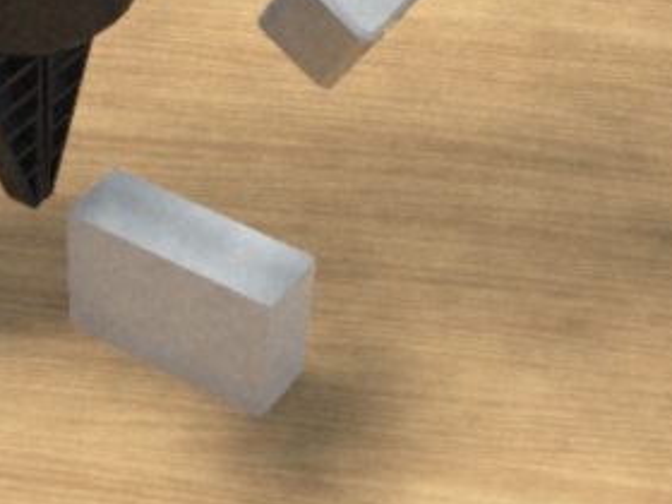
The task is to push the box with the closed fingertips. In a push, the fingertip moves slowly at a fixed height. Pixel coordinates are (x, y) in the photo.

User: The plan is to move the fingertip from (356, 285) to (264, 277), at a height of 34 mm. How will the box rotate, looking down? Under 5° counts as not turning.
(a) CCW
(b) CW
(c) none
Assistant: b
